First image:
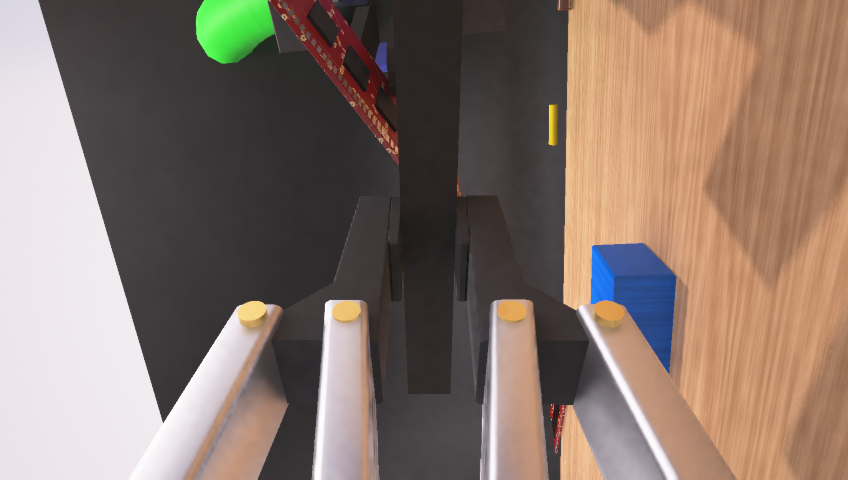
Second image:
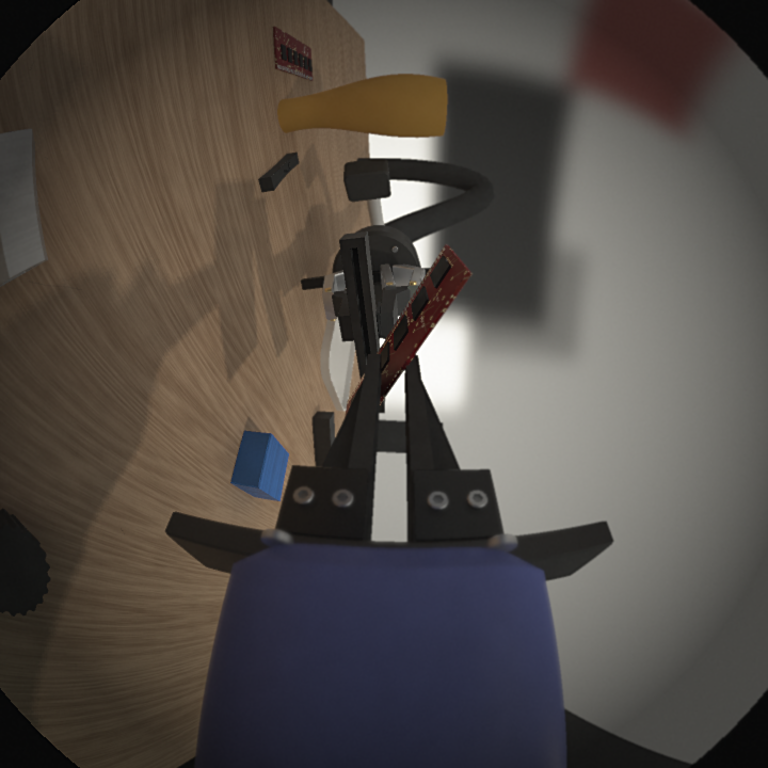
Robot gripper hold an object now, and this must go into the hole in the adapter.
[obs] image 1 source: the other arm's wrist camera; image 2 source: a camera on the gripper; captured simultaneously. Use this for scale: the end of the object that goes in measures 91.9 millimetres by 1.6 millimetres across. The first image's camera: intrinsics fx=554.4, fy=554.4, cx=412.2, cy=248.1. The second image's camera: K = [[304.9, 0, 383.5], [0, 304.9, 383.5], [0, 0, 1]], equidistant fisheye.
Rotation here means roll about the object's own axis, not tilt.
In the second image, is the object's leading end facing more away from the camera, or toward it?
away

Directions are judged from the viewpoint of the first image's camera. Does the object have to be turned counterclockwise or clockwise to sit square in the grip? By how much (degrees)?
clockwise, 28°
